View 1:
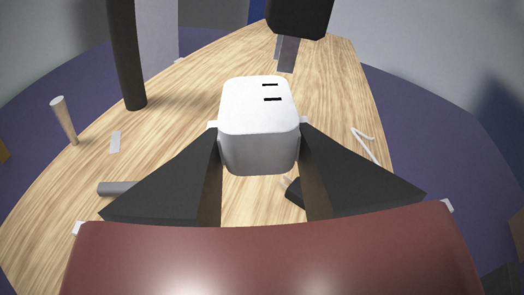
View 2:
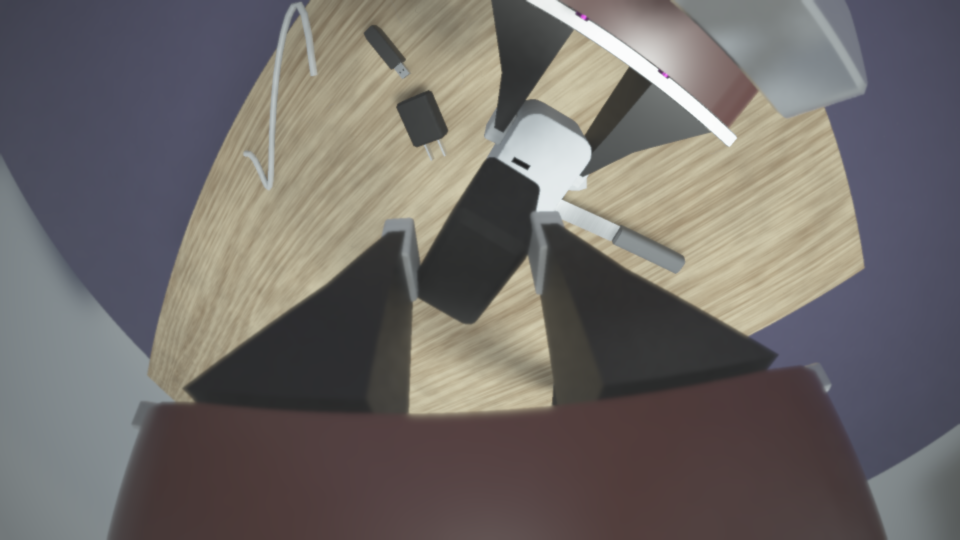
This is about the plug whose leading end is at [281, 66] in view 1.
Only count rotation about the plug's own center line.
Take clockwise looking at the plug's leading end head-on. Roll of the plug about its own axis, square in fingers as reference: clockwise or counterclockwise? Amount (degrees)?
counterclockwise, 30.8°

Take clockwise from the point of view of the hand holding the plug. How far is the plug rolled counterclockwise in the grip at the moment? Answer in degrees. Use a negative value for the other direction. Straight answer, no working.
-30.8

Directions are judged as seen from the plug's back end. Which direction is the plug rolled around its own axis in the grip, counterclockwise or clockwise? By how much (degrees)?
clockwise, 30.8°

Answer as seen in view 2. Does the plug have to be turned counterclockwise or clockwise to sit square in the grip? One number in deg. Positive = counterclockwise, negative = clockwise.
30.8
